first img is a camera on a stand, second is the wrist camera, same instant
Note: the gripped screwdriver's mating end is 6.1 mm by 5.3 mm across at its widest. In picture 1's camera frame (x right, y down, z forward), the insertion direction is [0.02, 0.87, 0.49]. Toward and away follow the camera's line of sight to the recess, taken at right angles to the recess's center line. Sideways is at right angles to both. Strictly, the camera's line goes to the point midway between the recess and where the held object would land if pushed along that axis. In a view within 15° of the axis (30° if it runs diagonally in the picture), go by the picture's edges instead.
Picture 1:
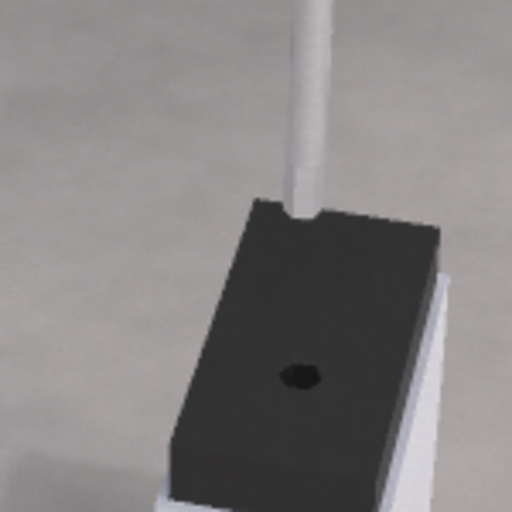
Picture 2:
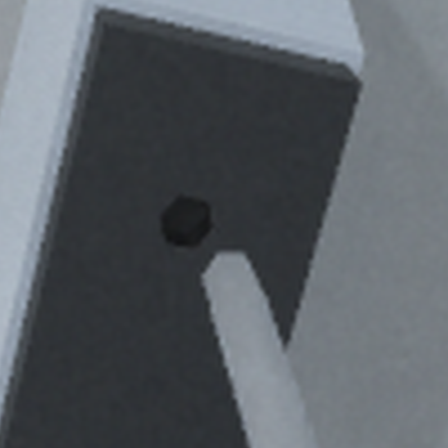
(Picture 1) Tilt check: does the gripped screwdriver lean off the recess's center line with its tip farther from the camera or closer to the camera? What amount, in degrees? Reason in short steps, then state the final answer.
If it were straight, the gripped screwdriver would be seen about 53° from end-on
It's seen about 55° from end-on
Its back end leans 55 - 53 = 2° farther from the camera, so its tip points closer to the camera
Final answer: closer, 2°

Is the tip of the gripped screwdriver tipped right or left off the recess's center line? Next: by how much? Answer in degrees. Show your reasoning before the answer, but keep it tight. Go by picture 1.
Tip at (302, 210)
30 mm back along its center line: (310, 44)
If it were straight, that would be at (308, 49)
The difference has a component of 2.4 px right
At about 6.72 px/mm, that's 2.4 / 6.72 = 0.4 mm
Its back end leans asin(0.4 / 30) = 1° that way, so its tip points left
Final answer: left, 1°

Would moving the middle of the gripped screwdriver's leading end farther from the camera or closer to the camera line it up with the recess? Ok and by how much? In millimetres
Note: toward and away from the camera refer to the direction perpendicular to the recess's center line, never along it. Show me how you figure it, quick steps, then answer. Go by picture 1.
Picture 1: tip at (302, 210), recess at (300, 375)
Picture 2: tip at (229, 275), recess at (187, 223)
Let g be the gap along the axis, d the offset away from picture 1's camera, and s the offset to the right in picture 1
s ≈ -0.6 mm
In picture 1 it looks 24.9 mm out along the axis: 0.76 g + 0.65 d = 24.9
In picture 2 it looks 7.1 mm out along the axis: 0.28 g + 0.86 d - 0.43 s = 7.1
Solving: g = 36.0 mm, d = -3.8 mm
Final answer: farther, 3.8 mm

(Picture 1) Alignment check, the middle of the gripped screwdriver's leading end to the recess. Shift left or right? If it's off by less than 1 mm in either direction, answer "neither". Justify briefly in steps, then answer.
Tip at (302, 210), recess at (300, 375)
Gap along the axis ≈ 35.9 mm
Pushed straight in, it lands at (296, 389)
Its miss has a component of 3.7 px left
Scale that way ≈ 6.24 px/mm
Offset = 3.7 / 6.24 = 0.6 mm
Final answer: neither

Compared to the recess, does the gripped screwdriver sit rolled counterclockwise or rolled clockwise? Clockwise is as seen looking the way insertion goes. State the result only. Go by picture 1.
counterclockwise

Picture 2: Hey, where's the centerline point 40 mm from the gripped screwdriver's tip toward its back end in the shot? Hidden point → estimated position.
(271, 407)

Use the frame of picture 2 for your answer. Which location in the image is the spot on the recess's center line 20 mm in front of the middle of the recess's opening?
(205, 267)

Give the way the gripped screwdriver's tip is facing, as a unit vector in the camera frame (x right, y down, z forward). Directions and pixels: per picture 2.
[-0.06, -0.50, 0.86]

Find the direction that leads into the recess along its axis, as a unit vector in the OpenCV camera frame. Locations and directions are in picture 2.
[-0.07, -0.46, 0.88]

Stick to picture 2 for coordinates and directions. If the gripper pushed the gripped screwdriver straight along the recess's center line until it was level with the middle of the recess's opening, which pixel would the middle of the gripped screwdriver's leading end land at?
(194, 195)
